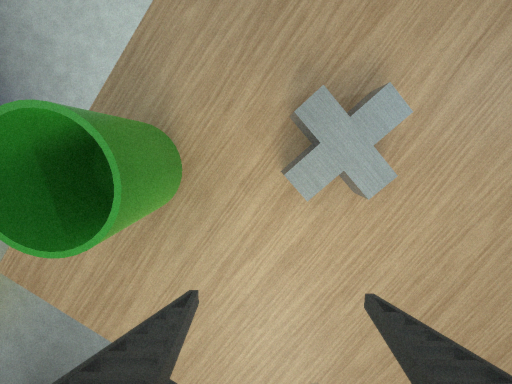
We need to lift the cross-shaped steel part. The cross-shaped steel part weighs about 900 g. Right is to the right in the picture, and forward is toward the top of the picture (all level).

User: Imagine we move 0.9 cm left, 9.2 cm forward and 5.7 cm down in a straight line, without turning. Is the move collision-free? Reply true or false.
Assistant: true
